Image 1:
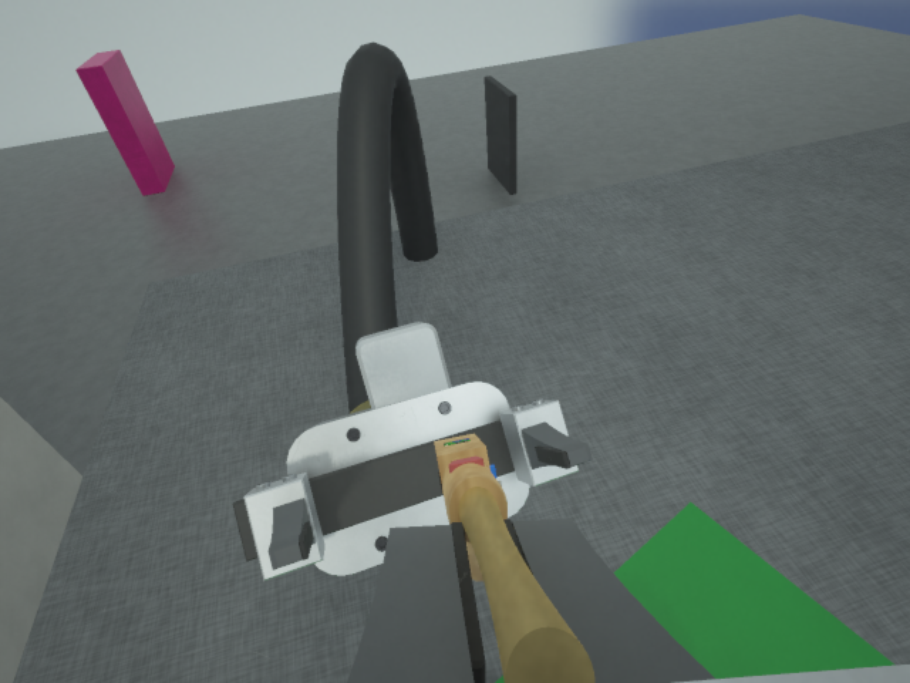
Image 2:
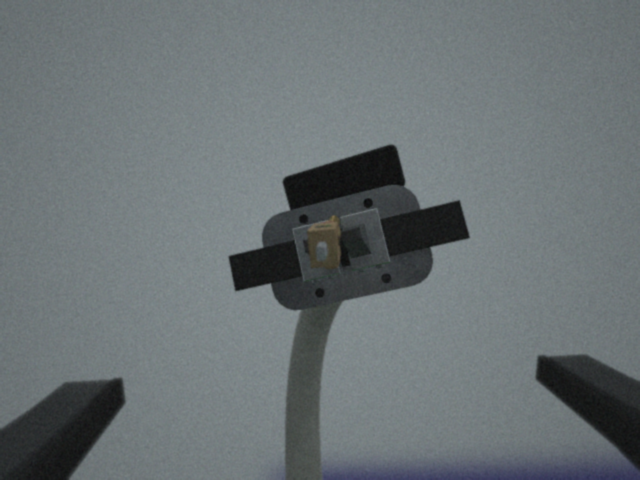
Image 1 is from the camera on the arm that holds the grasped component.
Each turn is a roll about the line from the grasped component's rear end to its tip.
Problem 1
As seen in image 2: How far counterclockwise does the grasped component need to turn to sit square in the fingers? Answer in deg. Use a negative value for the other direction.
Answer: 9
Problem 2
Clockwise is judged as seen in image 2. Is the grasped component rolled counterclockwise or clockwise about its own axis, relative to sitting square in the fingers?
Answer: clockwise
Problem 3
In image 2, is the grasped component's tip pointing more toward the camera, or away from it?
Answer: toward
